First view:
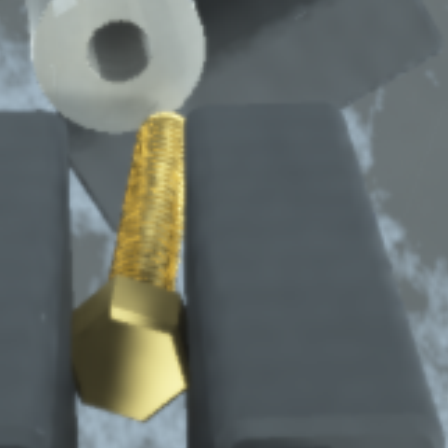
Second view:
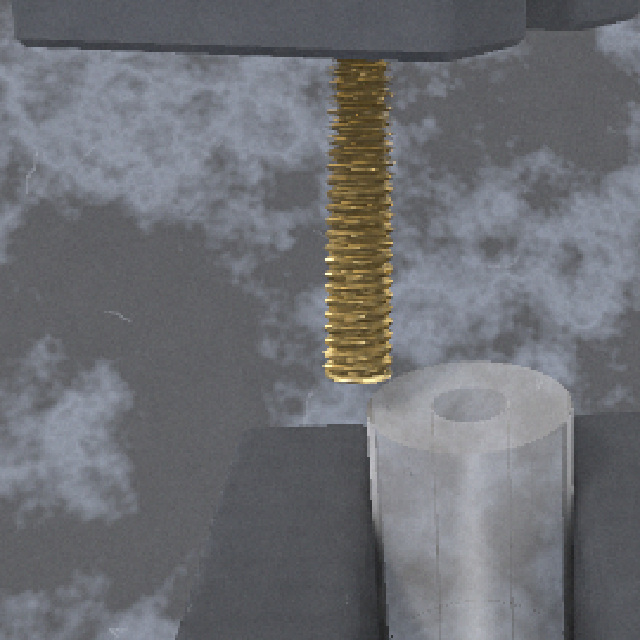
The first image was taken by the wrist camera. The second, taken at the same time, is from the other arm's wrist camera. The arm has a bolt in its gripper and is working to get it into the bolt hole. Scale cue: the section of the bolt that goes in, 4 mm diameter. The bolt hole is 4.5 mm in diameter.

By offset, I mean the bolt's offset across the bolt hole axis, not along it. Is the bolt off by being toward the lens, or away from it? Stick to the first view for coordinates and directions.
Away from the lens, 6 mm.

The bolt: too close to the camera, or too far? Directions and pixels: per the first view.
Too far

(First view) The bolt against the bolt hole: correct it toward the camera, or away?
toward the camera

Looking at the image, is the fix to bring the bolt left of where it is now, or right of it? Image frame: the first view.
The fix is to bring it left.

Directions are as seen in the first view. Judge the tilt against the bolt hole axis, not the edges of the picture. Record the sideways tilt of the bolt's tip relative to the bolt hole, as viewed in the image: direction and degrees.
Right, 12°

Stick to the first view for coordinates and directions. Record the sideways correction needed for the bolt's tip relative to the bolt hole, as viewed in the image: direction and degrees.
Left, 12°
